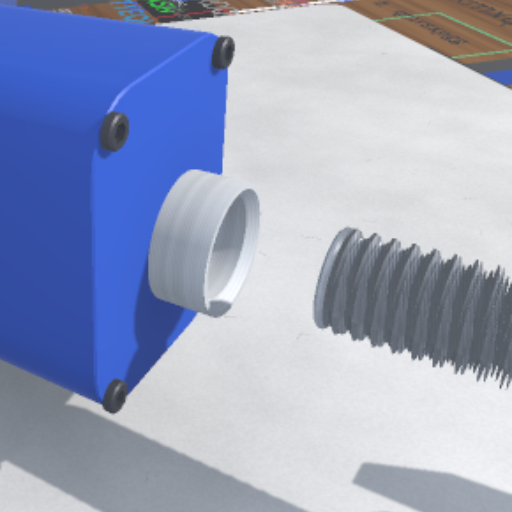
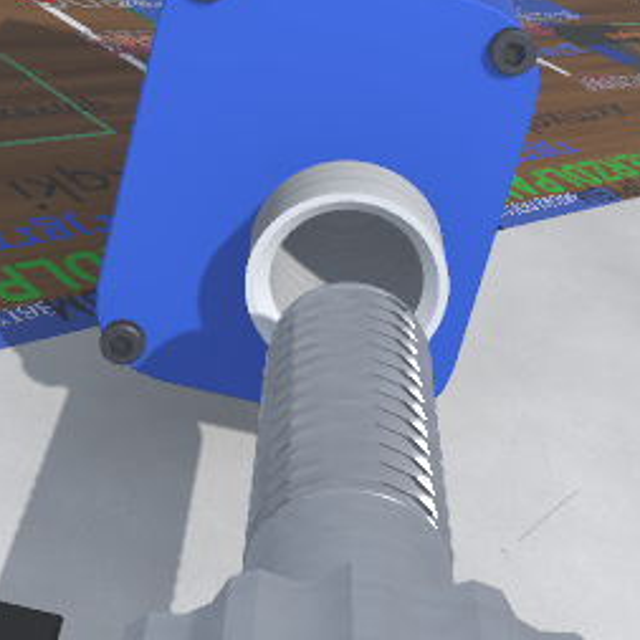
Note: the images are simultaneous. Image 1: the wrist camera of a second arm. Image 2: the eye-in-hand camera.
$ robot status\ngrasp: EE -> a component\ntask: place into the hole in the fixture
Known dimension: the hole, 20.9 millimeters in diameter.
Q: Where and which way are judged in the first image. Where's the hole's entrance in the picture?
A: (234,250)

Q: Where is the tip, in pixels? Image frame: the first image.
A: (331,276)

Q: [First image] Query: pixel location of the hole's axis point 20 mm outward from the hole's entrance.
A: (341,281)

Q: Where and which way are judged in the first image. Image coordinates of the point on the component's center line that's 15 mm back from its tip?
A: (421,303)

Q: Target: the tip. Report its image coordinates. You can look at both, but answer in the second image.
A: (348,351)

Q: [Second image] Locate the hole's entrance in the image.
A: (346,287)

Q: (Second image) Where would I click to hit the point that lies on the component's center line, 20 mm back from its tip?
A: (348,444)

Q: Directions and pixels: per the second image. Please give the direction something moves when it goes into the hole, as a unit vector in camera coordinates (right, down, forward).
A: [0.00, -0.28, 0.96]

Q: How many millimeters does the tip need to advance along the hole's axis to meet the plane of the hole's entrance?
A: 18.2 mm

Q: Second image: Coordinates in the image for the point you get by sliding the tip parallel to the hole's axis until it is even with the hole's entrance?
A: (347,284)

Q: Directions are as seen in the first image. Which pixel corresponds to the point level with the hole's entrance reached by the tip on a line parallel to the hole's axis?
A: (234,248)

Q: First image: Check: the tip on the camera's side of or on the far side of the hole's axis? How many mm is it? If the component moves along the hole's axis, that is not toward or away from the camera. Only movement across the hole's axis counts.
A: 0.3 mm to the camera's side

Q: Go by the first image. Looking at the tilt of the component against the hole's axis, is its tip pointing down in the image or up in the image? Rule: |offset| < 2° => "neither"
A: neither
